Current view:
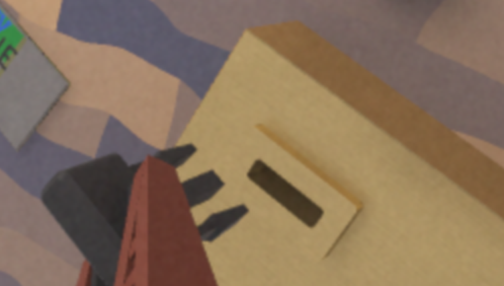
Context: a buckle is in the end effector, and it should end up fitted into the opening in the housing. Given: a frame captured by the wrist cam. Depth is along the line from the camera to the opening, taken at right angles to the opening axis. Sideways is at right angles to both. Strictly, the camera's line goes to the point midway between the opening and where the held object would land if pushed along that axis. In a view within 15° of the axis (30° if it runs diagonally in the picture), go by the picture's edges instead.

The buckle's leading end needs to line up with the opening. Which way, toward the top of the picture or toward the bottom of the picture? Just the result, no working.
down
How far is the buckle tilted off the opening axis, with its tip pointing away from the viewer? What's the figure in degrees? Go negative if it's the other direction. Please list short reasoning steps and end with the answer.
If it were straight, the buckle would be seen about 30° from end-on
It's seen about 32° from end-on
Its tail end leans 32 - 30 = 2° away from the viewer, so its tip points toward the viewer
=> -2
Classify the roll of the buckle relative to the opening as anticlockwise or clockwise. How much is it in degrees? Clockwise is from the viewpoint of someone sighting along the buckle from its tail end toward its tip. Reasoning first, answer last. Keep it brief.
Across its tip, its midline runs from (184, 150) to (242, 218)
Matched to the opening, that would run from (179, 156) to (247, 212)
So it's rolled about 11° clockwise
=> 11° clockwise
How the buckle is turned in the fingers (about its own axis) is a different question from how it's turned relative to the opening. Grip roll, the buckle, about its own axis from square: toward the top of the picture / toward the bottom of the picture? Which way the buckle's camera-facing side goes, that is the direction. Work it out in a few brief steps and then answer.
Across its tip, its midline runs from (184, 150) to (242, 218)
Square in the fingers, that would run from (179, 156) to (247, 212)
So it's rolled about 11° toward the bottom of the picture
=> down
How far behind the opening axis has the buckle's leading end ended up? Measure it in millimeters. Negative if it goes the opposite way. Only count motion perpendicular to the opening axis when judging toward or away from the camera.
-10.5
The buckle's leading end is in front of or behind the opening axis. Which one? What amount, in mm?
10.5 mm in front
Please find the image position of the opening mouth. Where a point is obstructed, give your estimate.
(284, 193)
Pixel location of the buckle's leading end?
(212, 183)
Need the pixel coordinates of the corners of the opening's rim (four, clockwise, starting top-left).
(257, 157), (325, 211), (312, 230), (245, 175)
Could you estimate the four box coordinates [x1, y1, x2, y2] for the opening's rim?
[245, 157, 325, 230]
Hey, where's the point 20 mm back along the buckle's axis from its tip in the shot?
(148, 211)
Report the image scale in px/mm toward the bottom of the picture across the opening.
5.0
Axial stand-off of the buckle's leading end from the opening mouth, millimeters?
43.5 mm
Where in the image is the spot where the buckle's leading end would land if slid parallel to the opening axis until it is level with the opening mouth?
(316, 144)
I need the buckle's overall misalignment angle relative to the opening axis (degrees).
2
